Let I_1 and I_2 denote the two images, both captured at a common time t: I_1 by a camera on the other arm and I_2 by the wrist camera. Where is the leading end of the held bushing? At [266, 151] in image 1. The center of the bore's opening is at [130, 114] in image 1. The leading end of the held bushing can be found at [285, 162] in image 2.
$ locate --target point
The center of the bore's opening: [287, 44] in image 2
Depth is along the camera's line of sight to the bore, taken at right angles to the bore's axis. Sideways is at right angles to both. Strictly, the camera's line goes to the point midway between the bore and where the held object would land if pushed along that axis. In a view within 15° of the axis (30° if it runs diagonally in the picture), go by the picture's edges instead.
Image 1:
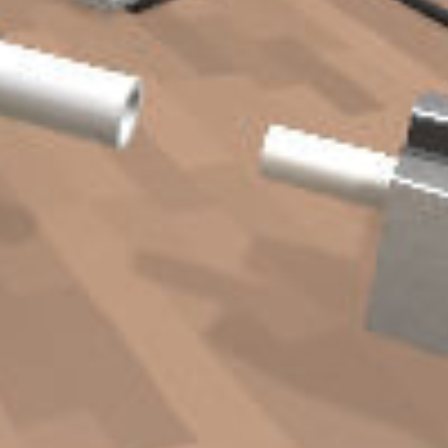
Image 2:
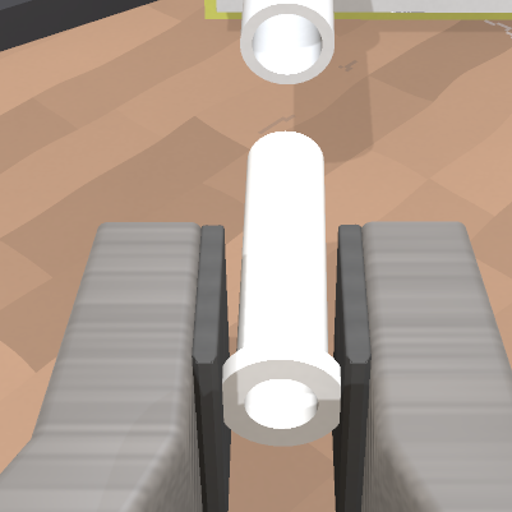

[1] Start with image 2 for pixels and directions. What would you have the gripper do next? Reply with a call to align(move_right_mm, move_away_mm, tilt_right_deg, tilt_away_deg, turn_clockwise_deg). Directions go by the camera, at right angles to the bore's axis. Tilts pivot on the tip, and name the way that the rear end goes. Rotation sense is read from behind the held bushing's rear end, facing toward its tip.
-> align(0.0, 0.1, 0, 0, 0)
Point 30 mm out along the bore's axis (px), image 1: [329, 169]
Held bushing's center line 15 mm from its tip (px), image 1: [369, 179]
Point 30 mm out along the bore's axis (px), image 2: [283, 227]
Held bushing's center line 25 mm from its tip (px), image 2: [282, 357]
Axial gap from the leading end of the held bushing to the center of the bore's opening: 0.0208 m
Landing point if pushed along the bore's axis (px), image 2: [287, 43]
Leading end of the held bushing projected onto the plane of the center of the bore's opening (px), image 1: [130, 113]
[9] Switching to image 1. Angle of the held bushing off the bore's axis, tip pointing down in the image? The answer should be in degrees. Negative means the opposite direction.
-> 0
